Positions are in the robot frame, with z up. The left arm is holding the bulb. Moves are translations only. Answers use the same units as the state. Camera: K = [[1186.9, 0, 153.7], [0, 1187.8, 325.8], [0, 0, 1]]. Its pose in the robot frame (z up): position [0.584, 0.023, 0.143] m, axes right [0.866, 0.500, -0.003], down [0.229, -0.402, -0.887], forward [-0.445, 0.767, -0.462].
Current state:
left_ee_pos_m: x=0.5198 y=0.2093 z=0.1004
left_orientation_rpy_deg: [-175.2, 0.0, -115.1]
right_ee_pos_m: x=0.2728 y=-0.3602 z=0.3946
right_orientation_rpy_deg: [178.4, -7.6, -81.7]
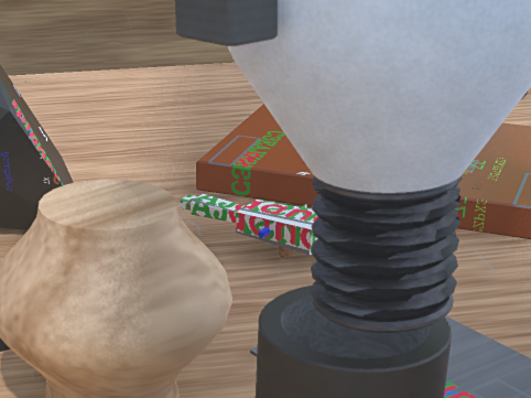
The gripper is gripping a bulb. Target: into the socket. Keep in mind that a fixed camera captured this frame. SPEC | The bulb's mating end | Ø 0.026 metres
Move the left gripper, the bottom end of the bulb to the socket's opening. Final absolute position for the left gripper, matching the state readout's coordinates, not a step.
x=0.5146 y=0.2101 z=0.0947
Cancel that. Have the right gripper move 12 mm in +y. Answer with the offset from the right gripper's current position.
x=0.0000 y=0.0120 z=0.0000
